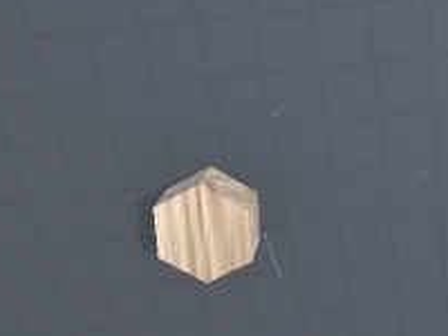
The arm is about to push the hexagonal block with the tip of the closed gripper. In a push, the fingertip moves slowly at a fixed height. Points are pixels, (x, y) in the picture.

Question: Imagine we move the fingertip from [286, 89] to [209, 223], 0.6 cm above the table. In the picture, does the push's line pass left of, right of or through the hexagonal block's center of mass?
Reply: Through it

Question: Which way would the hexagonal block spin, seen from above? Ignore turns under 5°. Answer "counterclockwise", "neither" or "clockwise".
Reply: neither
